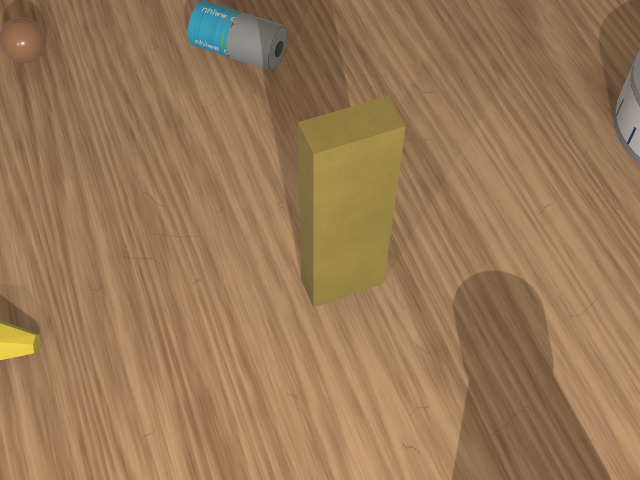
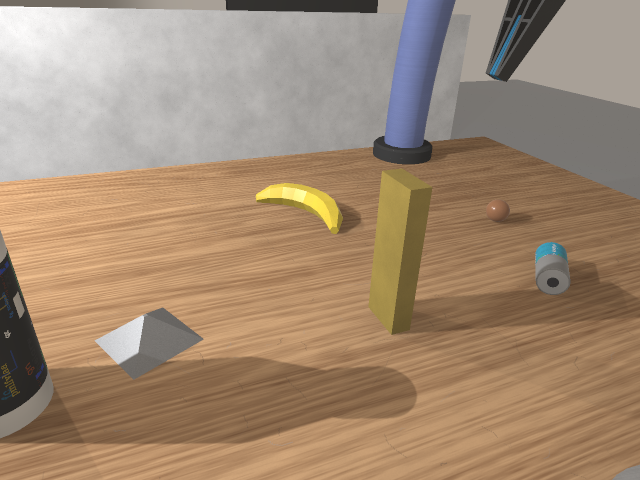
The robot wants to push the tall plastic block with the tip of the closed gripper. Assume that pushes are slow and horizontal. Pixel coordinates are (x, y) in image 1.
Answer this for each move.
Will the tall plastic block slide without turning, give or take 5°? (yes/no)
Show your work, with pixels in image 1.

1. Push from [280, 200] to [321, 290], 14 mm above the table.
Center of mass: [346, 213]
Looking along the push, its line passes 14 mm right of the center of mass.
Pushing on the right turns it counterclockwise.
Answer: no
